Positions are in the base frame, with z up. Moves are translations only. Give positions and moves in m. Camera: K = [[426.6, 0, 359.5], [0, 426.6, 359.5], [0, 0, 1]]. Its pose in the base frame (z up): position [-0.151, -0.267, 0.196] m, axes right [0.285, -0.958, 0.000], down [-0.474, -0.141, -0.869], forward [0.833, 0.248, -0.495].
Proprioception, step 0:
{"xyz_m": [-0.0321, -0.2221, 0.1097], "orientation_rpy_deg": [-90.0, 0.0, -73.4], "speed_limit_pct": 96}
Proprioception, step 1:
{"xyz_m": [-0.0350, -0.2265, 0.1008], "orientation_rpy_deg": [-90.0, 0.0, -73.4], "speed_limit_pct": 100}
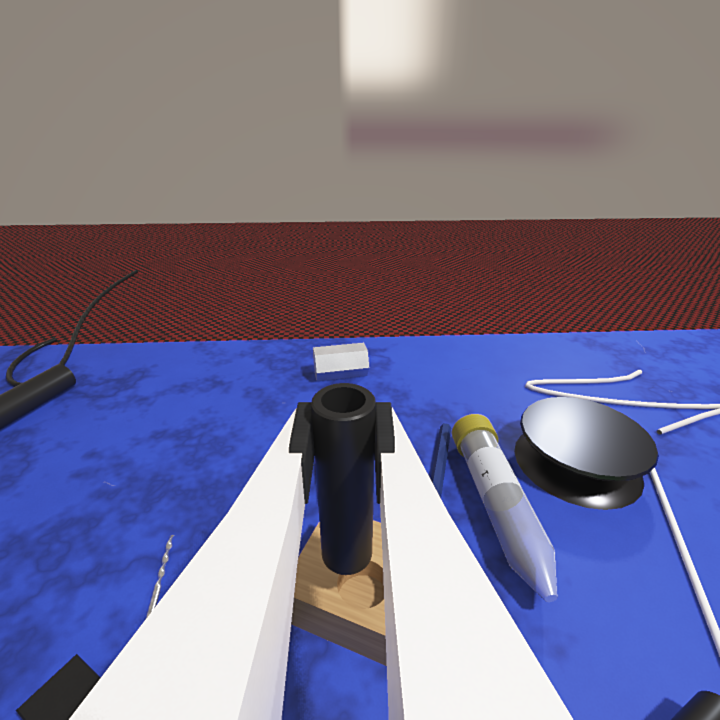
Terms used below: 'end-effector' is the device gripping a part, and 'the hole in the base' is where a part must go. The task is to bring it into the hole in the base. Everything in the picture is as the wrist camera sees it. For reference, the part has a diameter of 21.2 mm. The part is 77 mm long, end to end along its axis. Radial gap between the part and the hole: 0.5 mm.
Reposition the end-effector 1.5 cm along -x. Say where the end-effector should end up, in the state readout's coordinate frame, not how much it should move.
[-0.0500, -0.2265, 0.1008]

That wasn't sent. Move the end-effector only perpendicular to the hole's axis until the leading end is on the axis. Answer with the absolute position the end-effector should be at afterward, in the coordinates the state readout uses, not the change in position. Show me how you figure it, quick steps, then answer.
Now at [-0.0350, -0.2265, 0.1008]
Move by [-0.0014, -0.0075, 0.0000]
x: -0.0350 - 0.0014 = -0.0364
y: -0.2265 - 0.0075 = -0.2340
z: 0.1008 + 0.0000 = 0.1008
Answer: [-0.0364, -0.2340, 0.1008]

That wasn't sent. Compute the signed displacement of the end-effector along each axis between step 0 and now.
[-0.0029, -0.0044, -0.0089]
